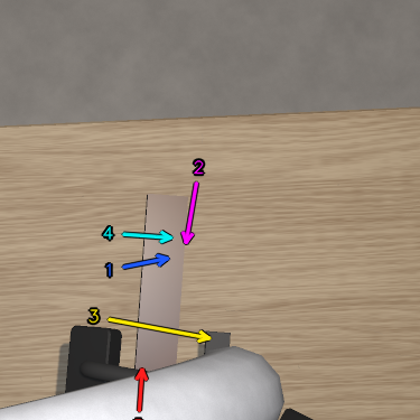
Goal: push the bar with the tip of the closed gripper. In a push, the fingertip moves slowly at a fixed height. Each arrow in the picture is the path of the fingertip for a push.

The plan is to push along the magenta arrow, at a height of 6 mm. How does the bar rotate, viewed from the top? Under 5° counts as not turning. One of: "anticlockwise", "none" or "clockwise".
none
